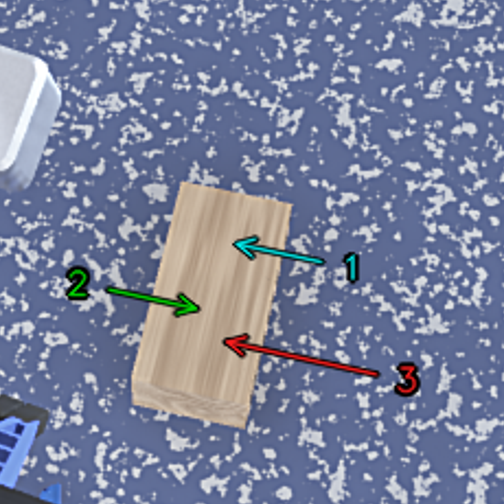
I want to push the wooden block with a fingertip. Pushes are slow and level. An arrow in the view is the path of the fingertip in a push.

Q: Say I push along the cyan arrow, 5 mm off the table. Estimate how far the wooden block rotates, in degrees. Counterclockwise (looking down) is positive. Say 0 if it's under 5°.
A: 33
